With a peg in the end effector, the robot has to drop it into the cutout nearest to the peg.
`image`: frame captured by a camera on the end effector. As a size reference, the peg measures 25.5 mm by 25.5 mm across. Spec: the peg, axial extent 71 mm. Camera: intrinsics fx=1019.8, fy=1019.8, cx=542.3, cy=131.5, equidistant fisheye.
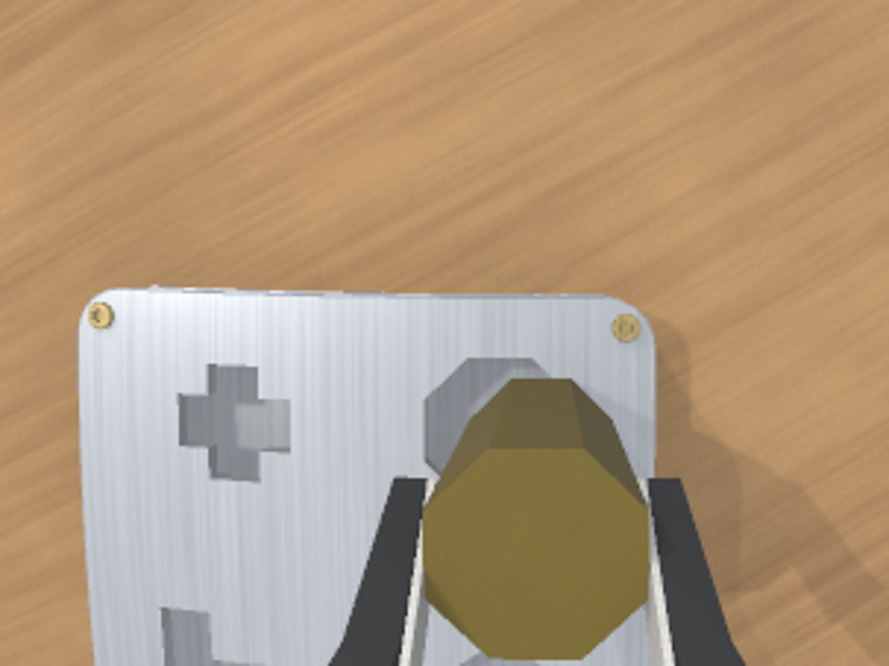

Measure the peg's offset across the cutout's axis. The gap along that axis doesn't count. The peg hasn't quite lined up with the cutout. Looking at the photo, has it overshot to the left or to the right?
It has overshot to the right.
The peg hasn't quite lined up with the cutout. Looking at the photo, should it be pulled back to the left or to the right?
It should be pulled back to the left.
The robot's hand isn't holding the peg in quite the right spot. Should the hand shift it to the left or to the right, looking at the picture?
It should shift it to the left.
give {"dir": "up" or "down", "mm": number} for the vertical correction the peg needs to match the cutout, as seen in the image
{"dir": "up", "mm": 3}
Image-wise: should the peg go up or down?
Up
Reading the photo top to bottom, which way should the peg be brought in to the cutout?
Toward the top
